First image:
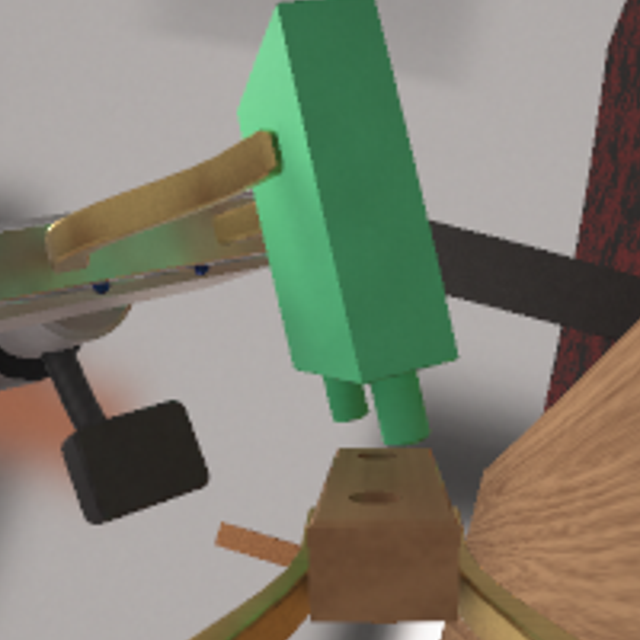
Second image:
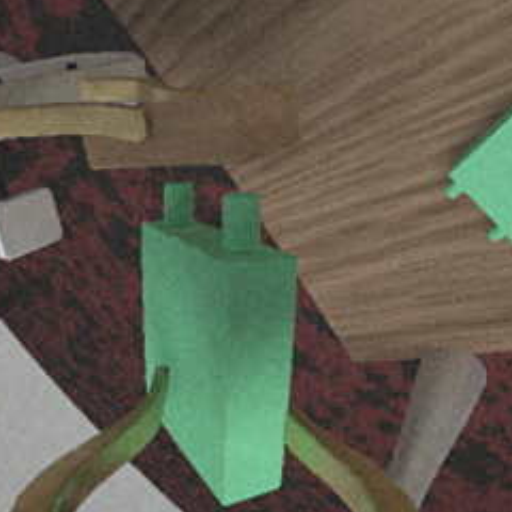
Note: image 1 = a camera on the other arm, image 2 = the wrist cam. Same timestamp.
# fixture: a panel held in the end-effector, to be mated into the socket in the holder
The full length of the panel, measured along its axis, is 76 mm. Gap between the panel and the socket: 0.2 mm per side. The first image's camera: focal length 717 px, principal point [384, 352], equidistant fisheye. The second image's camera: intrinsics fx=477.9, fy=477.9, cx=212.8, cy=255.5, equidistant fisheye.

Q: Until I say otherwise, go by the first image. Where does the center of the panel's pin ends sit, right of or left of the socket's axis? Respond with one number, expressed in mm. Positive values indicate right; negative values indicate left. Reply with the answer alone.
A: 0.1
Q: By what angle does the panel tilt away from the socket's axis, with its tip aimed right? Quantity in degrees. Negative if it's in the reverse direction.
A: 13
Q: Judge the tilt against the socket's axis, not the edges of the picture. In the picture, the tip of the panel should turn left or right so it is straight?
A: left
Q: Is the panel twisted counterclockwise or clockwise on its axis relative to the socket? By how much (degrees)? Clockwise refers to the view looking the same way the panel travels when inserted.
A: counterclockwise, 18°
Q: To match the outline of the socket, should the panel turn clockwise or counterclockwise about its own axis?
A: clockwise
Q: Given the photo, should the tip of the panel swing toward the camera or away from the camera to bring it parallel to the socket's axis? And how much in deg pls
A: toward, 3°
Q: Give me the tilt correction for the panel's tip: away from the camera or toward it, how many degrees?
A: Toward the camera, 3°
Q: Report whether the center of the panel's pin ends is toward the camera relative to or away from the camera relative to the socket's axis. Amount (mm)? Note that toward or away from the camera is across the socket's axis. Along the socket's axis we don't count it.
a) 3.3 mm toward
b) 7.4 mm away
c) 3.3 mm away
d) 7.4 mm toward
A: b
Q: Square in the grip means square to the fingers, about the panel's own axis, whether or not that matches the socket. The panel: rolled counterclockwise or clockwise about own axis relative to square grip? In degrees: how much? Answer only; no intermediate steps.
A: clockwise, 27°
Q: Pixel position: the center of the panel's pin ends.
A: [376, 428]
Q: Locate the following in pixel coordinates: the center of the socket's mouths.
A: [375, 473]
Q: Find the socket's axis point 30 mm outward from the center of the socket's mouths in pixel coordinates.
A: [375, 315]
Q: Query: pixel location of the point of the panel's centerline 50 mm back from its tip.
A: [319, 181]
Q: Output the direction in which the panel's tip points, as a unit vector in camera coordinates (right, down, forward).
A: [0.22, 0.97, 0.08]
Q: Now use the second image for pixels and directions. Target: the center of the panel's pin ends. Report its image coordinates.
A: [206, 187]
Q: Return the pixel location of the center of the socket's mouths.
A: [182, 158]
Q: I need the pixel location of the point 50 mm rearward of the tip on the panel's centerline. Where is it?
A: [204, 366]
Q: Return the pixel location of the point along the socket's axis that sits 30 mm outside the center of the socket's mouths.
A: [203, 263]
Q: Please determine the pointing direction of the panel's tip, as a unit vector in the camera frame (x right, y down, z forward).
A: [0.01, -0.97, -0.22]
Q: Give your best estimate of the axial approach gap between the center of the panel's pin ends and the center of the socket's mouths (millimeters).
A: 7.7 mm
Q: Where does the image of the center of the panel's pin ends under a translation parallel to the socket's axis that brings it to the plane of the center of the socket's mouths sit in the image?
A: [200, 157]
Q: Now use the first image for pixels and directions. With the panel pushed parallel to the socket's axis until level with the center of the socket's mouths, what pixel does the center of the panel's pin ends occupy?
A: [376, 466]
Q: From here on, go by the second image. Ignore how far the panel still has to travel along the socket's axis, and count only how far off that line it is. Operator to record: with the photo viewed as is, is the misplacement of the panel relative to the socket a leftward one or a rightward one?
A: Rightward
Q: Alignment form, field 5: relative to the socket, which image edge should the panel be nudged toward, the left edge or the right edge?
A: Left edge
